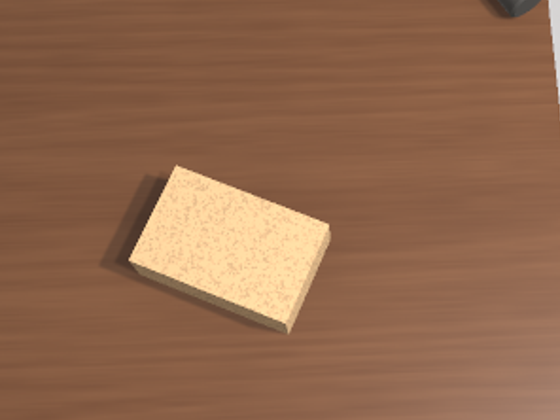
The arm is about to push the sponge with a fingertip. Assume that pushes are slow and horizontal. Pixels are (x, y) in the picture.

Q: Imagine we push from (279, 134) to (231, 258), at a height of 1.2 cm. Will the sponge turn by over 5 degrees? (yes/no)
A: no
